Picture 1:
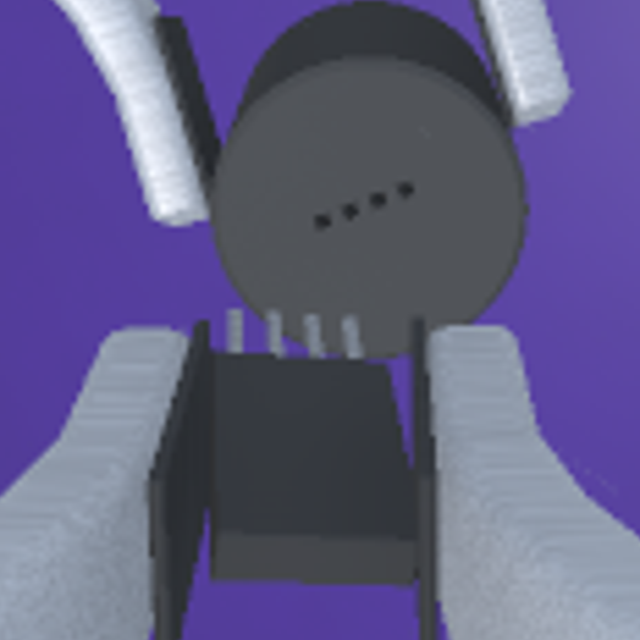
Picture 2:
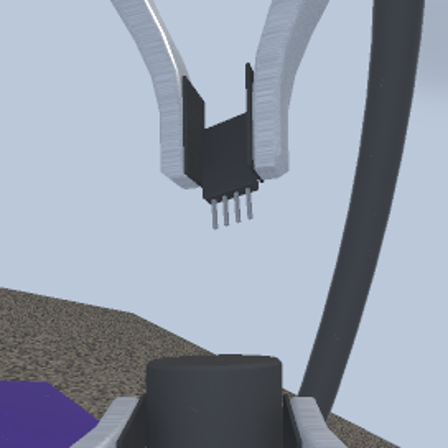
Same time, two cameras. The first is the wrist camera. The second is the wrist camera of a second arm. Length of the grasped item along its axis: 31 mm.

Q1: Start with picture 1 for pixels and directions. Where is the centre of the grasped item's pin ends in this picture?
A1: (292, 317)
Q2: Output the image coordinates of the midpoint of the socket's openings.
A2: (364, 206)
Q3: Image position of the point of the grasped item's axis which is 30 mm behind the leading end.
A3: (317, 556)
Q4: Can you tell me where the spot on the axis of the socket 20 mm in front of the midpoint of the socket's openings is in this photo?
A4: (363, 268)
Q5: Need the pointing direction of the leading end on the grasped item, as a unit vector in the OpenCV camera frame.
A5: [-0.13, -0.43, 0.89]
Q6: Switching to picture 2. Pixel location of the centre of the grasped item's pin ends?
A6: (232, 223)
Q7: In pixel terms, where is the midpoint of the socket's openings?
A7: (214, 359)
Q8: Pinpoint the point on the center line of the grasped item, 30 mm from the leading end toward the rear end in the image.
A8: (226, 127)
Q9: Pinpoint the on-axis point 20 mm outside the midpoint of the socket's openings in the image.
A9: (213, 287)
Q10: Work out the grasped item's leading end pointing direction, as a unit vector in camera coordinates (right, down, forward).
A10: [0.06, 0.97, -0.24]
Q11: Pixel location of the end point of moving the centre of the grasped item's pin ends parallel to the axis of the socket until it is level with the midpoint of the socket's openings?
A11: (234, 360)
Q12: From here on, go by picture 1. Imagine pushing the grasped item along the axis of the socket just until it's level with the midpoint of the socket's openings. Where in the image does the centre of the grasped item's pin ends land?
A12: (310, 192)
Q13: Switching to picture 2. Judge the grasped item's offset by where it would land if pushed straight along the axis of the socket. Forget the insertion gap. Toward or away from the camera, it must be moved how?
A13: Away from the camera
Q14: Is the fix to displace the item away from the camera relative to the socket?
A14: Yes
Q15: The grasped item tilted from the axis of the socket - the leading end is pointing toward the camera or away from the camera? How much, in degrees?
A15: toward, 13°
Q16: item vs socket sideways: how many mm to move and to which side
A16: 5.5 mm, left
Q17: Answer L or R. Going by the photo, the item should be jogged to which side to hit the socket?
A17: L
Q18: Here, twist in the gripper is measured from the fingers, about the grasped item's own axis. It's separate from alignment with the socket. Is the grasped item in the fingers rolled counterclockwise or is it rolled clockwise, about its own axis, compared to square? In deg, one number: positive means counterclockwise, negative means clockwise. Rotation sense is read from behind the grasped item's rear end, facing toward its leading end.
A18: -10
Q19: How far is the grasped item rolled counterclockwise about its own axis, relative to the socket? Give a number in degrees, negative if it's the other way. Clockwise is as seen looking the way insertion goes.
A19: -30
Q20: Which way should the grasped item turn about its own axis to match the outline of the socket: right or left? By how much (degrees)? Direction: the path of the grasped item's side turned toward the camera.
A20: right, 30°
